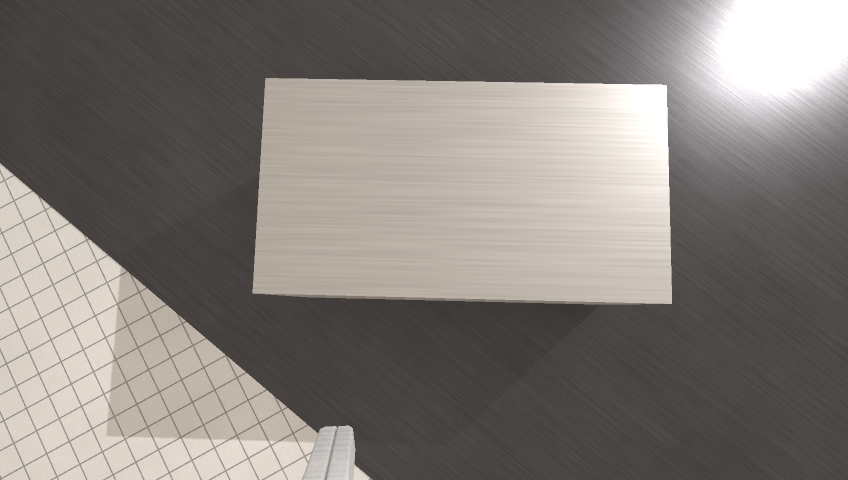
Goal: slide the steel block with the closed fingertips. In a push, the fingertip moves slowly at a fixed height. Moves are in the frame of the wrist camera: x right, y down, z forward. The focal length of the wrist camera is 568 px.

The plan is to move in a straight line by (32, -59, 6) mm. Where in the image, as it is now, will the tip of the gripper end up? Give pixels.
(470, 194)

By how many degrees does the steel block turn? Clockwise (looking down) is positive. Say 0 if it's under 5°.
0
